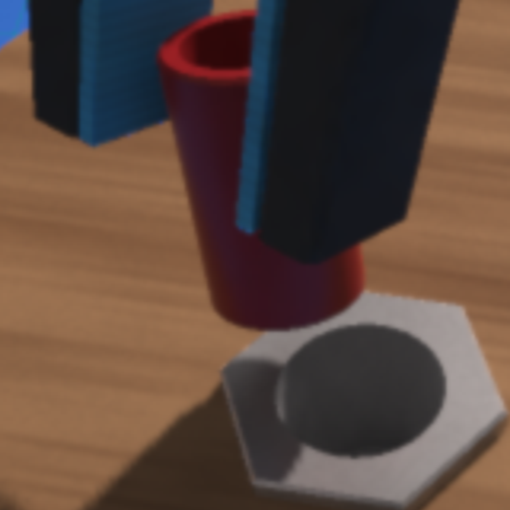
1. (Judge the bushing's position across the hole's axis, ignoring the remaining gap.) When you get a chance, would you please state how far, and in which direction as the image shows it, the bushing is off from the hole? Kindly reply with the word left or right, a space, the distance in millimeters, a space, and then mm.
left 4.9 mm
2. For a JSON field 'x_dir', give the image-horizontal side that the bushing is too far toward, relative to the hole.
left
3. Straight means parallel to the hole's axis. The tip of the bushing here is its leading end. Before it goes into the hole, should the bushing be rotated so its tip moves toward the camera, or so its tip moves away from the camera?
It should be rotated so its tip moves away from the camera.
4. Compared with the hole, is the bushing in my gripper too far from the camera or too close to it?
It's too far from the camera.
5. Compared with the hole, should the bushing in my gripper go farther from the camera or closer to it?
It should go closer to the camera.
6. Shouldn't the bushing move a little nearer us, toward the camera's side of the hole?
Yes
